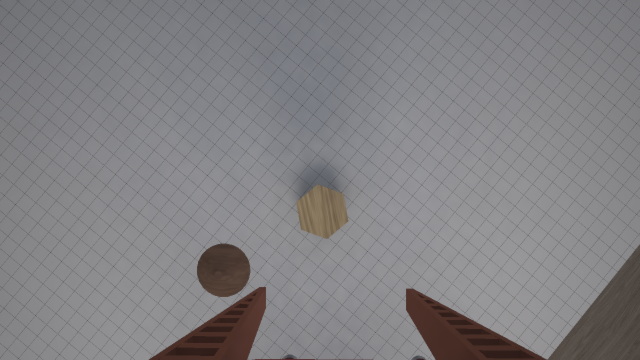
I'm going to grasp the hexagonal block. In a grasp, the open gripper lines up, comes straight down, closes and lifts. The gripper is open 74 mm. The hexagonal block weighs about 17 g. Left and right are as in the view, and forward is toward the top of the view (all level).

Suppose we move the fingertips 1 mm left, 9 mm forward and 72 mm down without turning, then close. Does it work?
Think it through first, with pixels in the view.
Open fingertips: (281, 248) and (375, 249)
Their height above the table: 14 mm
Way in: clear.
Between the pads: nothing. They close 5 mm to the side of it.
Answer: No
